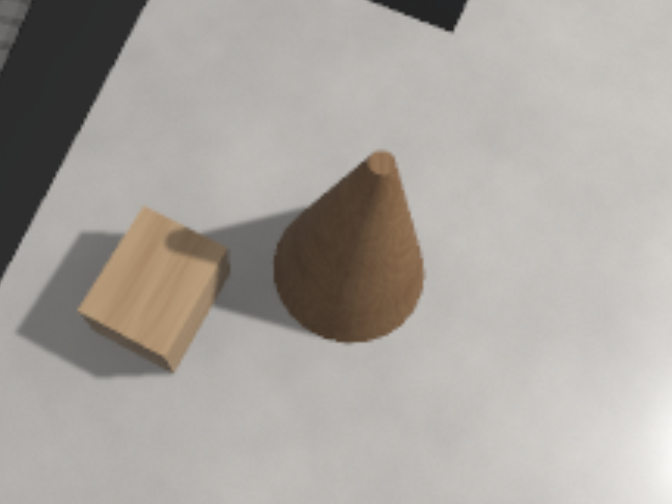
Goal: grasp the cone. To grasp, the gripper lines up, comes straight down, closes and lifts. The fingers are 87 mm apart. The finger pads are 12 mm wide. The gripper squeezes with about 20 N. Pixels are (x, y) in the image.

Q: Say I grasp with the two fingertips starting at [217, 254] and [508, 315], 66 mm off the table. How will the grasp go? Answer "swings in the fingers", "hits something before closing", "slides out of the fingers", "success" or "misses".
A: misses
